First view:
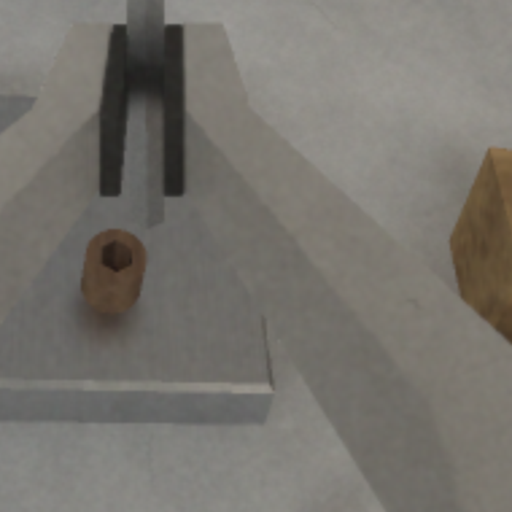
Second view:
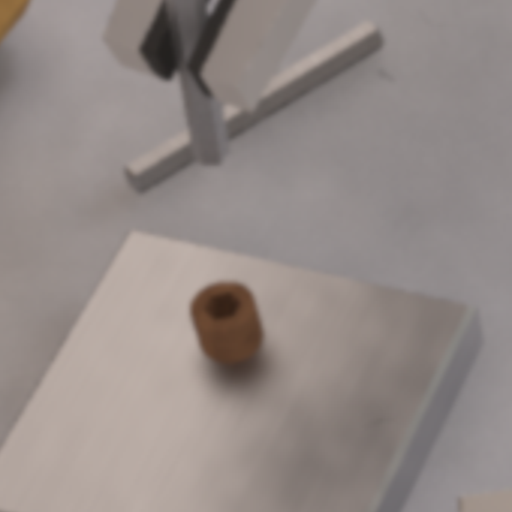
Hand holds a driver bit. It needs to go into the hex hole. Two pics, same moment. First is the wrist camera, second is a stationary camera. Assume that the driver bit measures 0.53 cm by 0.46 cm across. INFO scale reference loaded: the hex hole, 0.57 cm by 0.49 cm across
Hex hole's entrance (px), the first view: (116, 255)
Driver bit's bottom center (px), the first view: (147, 215)
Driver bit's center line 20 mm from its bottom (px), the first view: (146, 105)
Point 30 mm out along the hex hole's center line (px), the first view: (141, 122)
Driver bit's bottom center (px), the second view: (211, 153)
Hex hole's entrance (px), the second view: (222, 306)
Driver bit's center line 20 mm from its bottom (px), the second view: (197, 67)
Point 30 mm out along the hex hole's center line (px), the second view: (181, 167)
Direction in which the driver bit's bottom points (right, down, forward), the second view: [-0.08, 0.54, 0.84]
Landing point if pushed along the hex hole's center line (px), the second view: (240, 256)
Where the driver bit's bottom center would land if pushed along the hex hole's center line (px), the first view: (127, 313)

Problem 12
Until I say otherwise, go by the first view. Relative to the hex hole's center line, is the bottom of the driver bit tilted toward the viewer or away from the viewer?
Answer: Toward

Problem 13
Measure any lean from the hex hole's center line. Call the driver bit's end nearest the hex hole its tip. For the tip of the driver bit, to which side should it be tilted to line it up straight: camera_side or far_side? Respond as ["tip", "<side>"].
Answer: ["tip", "far_side"]

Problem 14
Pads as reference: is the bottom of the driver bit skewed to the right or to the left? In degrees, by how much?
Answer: 0°

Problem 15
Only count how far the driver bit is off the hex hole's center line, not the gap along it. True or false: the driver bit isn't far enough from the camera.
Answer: True

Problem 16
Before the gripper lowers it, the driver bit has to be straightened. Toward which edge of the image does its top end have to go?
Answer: Right

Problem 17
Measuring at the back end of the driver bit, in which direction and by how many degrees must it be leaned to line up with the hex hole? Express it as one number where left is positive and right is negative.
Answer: -8°

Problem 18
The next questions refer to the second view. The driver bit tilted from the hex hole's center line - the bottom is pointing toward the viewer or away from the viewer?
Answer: Away
